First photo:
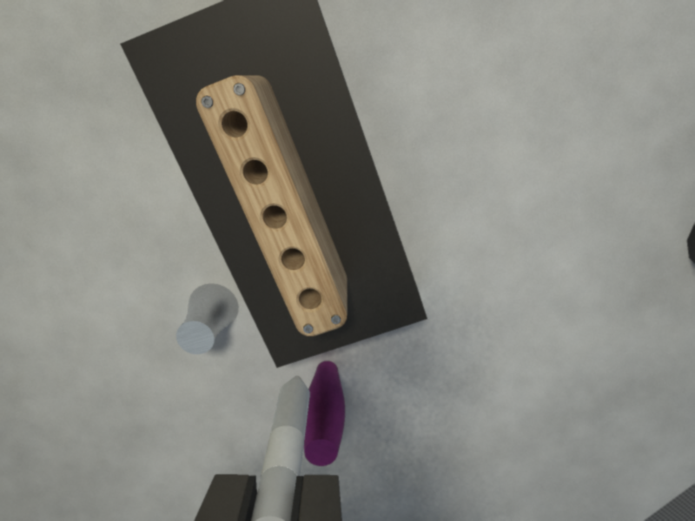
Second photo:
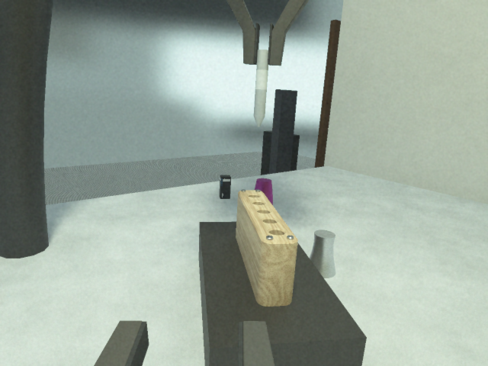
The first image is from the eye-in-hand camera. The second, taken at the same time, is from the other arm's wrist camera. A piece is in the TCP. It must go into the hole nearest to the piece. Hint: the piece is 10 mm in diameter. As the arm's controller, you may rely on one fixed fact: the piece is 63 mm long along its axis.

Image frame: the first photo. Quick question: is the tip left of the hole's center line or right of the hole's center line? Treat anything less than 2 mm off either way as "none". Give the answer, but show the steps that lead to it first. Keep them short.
Tip at [297, 378], hole at [310, 300]
Gap along the axis ≈ 62.8 mm
Pushed straight in, it lands at [310, 302]
Its miss has a component of 0.7 px right
Scale that way ≈ 2.18 px/mm
Offset = 0.7 / 2.18 = 0.3 mm
Final answer: none

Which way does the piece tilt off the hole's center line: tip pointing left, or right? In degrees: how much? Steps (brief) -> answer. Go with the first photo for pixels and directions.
Tip at [297, 378]
50 mm back along its center line: [278, 490]
If it were straight, that would be at [278, 490]
The difference has a component of 0.0 px right
At about 3.98 px/mm, that's 0.0 / 3.98 = 0.0 mm
Its tail end leans asin(0.0 / 50) = 0° that way
Final answer: 0 deg

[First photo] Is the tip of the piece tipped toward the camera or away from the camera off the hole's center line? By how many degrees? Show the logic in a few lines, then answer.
Tip at [297, 378]
50 mm back along its center line: [278, 490]
If it were straight, that would be at [278, 490]
The difference has a component of 0.0 px toward the camera
At about 3.1 px/mm, that's 0.0 / 3.1 = 0.0 mm
Its tail end leans asin(0.0 / 50) = 0° that way
Final answer: 0 deg
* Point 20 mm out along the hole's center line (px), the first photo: [306, 319]
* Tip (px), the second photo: [258, 126]
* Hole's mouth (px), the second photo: [254, 195]
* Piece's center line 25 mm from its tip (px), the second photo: [260, 97]
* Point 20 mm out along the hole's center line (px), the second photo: [255, 174]
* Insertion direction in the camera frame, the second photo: [-0.05, 0.97, 0.25]
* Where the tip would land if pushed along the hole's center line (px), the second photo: [254, 195]
